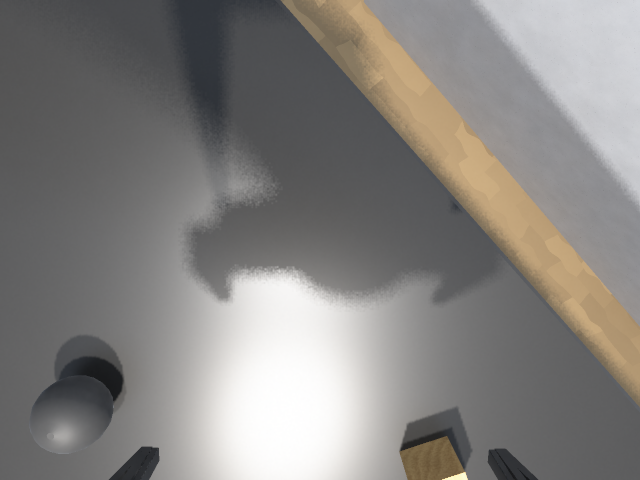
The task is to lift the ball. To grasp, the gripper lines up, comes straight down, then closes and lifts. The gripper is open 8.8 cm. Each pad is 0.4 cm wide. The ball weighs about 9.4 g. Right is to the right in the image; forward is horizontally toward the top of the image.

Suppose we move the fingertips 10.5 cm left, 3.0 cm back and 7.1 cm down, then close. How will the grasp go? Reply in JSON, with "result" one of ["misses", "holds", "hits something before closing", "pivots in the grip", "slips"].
{"result": "holds"}

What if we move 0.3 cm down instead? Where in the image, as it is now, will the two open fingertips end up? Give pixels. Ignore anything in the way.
[163, 447] and [483, 448]
